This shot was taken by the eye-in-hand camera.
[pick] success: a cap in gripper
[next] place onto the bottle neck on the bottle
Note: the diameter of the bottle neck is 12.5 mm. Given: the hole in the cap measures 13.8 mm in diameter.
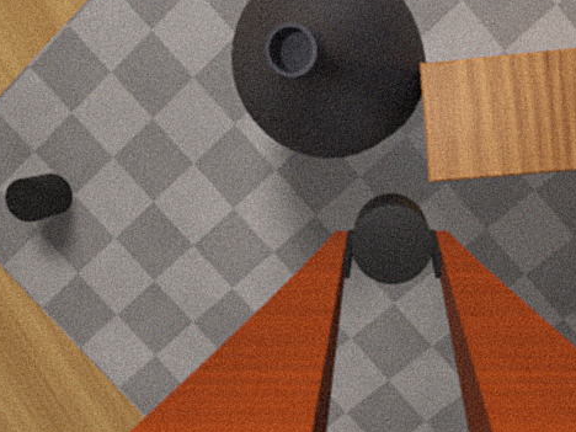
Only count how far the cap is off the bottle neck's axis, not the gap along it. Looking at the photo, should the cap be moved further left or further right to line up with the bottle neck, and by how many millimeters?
Further left, 23.4 mm

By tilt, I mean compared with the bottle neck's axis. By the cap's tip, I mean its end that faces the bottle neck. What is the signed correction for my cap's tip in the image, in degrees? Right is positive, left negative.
6°

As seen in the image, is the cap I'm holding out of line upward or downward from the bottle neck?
downward

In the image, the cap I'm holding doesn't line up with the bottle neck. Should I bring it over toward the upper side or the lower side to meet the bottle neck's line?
upper

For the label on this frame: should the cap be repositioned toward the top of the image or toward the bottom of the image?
Top
